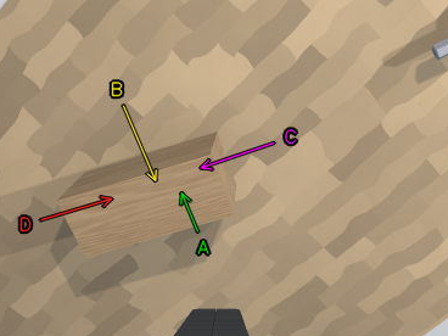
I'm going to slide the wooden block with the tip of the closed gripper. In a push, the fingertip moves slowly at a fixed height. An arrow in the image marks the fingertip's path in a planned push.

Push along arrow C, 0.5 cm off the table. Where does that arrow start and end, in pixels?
From (274, 142) to (201, 167)

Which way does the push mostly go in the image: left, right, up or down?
left

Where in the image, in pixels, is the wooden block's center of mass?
(153, 192)

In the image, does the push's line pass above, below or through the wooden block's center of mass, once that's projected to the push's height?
Through it

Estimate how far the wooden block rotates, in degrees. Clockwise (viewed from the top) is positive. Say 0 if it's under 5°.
0
